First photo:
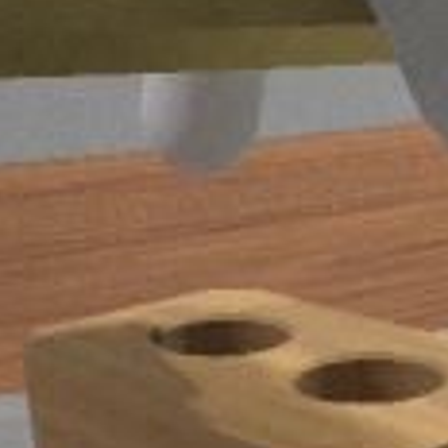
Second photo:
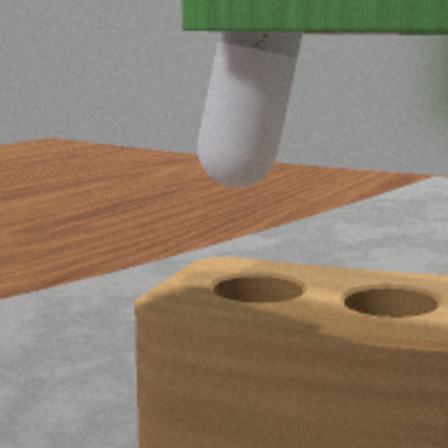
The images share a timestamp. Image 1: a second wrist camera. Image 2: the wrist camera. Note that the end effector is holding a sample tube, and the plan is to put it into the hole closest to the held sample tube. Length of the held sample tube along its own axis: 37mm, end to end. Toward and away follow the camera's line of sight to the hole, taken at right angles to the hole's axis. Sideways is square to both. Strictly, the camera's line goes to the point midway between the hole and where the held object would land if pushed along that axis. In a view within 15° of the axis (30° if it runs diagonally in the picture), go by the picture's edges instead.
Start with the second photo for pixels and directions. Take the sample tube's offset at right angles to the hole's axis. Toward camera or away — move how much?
3 mm toward the camera.
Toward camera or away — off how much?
3 mm away from the camera.
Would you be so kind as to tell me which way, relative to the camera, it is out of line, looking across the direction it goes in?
Away from the camera
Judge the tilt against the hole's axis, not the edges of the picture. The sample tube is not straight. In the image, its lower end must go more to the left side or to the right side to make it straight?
right
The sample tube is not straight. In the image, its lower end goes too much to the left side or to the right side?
left
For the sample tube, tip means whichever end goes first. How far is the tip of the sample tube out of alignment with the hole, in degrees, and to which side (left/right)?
11 degrees, left
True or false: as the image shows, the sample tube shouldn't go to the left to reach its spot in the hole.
True
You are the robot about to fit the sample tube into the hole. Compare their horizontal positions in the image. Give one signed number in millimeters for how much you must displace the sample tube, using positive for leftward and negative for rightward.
-4 mm
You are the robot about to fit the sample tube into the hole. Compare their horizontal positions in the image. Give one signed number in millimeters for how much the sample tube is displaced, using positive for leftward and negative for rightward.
+4 mm
